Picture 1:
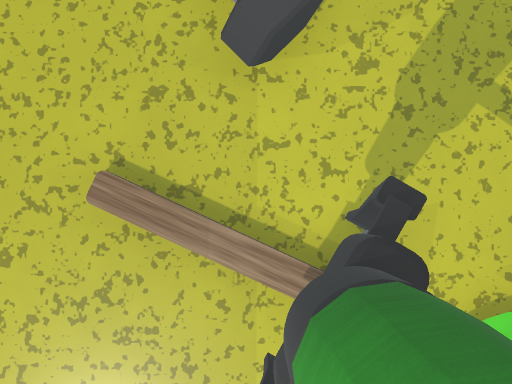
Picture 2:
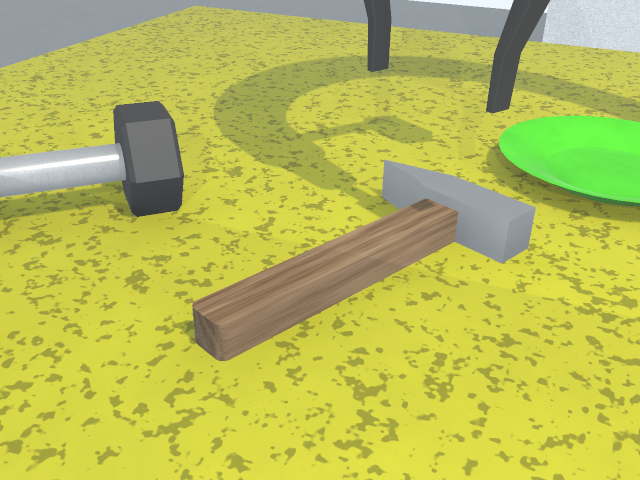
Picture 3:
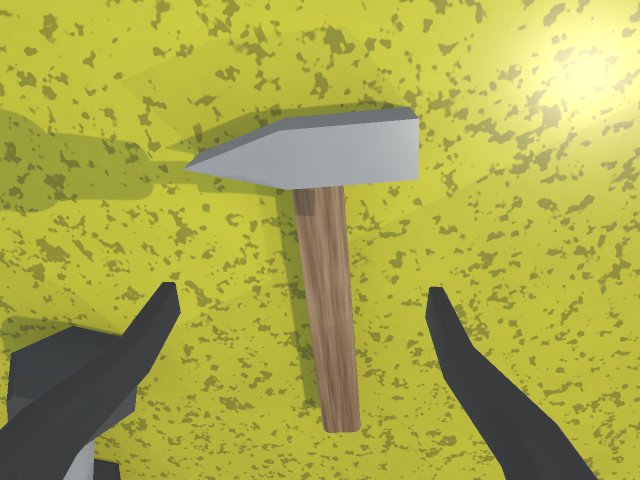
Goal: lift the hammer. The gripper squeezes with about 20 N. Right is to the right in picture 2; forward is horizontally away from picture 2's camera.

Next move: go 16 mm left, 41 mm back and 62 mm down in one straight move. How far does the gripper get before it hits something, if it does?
All the way
